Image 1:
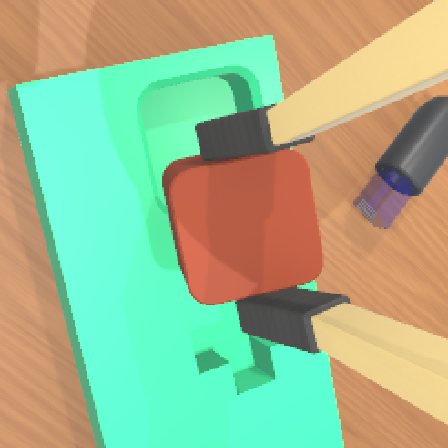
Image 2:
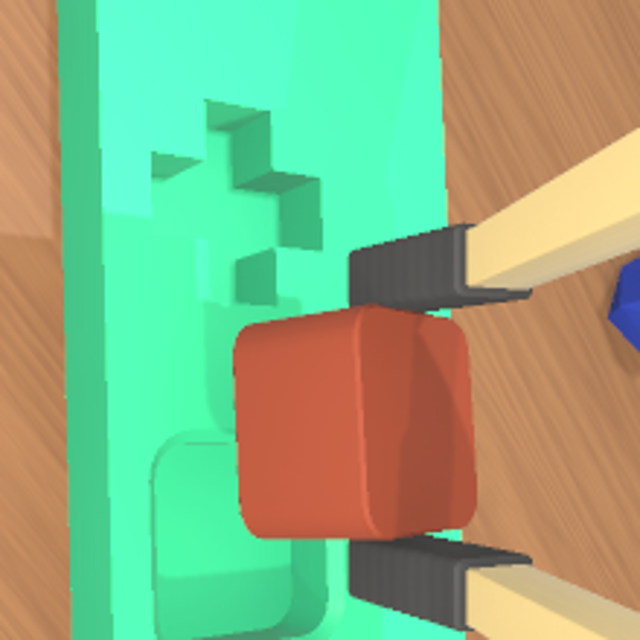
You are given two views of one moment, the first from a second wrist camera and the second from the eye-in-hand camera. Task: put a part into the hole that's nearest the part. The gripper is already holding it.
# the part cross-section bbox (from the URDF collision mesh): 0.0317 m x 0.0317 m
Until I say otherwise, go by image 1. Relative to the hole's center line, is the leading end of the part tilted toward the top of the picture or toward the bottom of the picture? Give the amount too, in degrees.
up, 7°
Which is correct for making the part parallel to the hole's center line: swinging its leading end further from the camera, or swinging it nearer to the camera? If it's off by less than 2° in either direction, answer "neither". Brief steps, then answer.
Leading end at [230, 210]
20 mm back along its center line: [246, 227]
If it were straight, that would be at [271, 219]
The difference has a component of 21.3 px nearer to the camera
At about 3.87 px/mm, that's 21.3 / 3.87 = 5.5 mm
Its back end leans asin(5.5 / 20) = 16° that way, so its leading end points further from the camera
Answer: nearer
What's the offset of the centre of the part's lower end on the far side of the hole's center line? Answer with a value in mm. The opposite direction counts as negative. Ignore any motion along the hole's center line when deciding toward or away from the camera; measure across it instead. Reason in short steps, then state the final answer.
Image 1: leading end at [230, 210], hole at [208, 141]
Image 2: leading end at [299, 431], hole at [252, 542]
Let g be the gap along the axis, d the offset away from image 1's camera, and s the offset downward in image 1
s ≈ 17.4 mm
In image 1 it looks 5.5 mm out along the axis: 0.43 g + 0.9 d - 0.11 s = 5.5
In image 2 it looks 5.7 mm out along the axis: 0.55 g - 0.82 d + 0.15 s = 5.7
Solving: g = 10.5 mm, d = 3.2 mm
Answer: 3.2
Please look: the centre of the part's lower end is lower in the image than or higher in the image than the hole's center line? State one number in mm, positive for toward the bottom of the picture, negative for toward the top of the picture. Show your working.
Leading end at [230, 210], hole at [208, 141]
Gap along the axis ≈ 10.4 mm
Pushed straight in, it lands at [212, 207]
Its miss has a component of 65.0 px toward the bottom of the picture
Scale that way ≈ 3.73 px/mm
Offset = 65.0 / 3.73 = 17.4 mm
Answer: 17.4
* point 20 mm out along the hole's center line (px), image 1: [244, 141]
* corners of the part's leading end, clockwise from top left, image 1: [160, 165], [278, 139], [298, 254], [183, 280]
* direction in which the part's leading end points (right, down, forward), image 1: [-0.07, -0.18, 0.98]
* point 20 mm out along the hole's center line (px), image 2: [328, 549]
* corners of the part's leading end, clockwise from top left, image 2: [231, 324], [349, 340], [359, 523], [240, 538]
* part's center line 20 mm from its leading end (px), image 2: [412, 422]
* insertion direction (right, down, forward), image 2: [-0.55, 0.07, 0.83]
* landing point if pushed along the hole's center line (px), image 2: [262, 433]
